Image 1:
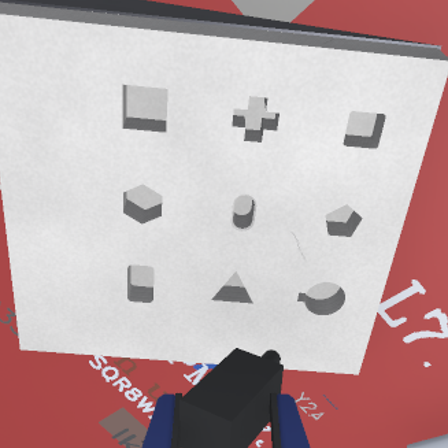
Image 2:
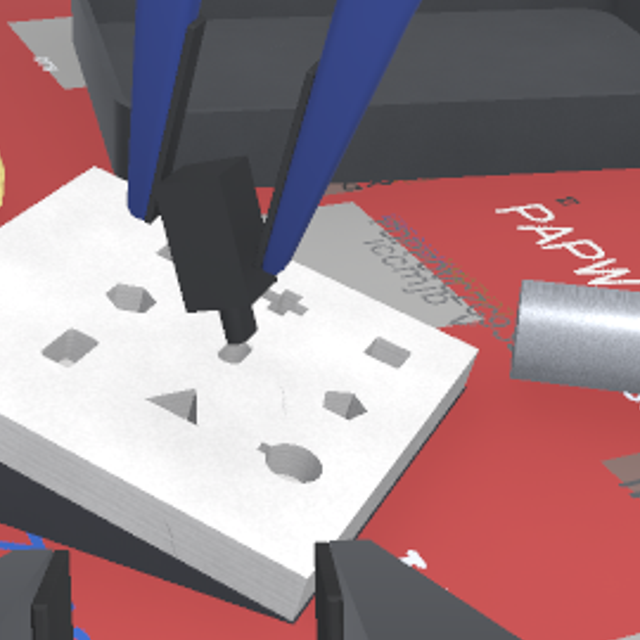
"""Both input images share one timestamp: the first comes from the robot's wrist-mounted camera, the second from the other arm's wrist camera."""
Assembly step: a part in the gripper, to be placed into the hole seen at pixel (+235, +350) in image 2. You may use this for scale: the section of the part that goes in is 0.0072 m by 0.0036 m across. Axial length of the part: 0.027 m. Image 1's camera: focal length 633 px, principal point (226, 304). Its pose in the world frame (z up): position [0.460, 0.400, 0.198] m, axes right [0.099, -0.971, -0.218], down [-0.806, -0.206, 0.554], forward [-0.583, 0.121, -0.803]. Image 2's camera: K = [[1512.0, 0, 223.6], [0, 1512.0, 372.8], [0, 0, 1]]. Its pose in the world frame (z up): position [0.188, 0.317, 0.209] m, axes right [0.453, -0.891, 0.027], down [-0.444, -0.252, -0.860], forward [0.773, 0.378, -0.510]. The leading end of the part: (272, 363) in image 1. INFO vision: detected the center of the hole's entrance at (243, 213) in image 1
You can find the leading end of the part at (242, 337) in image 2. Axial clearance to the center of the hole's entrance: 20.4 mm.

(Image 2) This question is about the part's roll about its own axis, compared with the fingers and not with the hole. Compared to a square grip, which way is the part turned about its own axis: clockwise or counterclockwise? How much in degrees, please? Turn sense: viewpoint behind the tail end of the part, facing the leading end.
Clockwise, 3 deg
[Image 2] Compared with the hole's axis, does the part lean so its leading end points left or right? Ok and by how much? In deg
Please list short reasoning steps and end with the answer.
Leading end at (242, 337)
20 mm back along its center line: (211, 213)
If it were straight, that would be at (274, 228)
The difference has a component of 64.8 px left
At about 6.72 px/mm, that's 64.8 / 6.72 = 9.6 mm
Its tail end leans asin(9.6 / 20) = 29° that way, so its leading end points right
Final answer: Right, 29 deg
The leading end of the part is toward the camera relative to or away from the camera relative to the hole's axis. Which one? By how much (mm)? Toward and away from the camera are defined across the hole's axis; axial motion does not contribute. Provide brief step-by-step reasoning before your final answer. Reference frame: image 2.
Image 2: leading end at (242, 337), hole at (235, 350)
Image 1: leading end at (272, 363), hole at (243, 213)
Let g be the gap along the axis, d the offset away from image 2's camera, and s the offset to the right in image 2
s ≈ 0.6 mm
In image 2 it looks 2.3 mm out along the axis: 0.82 g + 0.57 d = 2.3
In image 1 it looks 31.8 mm out along the axis: 0.47 g - 0.87 d - 0.14 s = 31.8
Solving: g = 20.6 mm, d = -25.5 mm
Final answer: Toward, 25.5 mm
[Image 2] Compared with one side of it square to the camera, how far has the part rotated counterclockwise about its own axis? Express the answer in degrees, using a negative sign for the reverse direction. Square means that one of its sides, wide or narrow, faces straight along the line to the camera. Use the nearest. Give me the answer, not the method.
-27
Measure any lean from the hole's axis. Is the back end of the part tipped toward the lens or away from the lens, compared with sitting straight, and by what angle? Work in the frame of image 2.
Away from the lens, 14°
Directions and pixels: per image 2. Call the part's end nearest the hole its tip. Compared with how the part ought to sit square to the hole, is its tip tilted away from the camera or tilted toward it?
Toward it
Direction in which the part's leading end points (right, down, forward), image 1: [0.52, -0.41, 0.75]
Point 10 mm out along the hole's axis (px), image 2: (248, 304)
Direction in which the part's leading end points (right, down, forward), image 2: [0.24, 0.92, 0.32]
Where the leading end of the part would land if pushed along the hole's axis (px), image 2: (213, 437)
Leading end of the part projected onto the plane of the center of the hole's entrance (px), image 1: (267, 306)
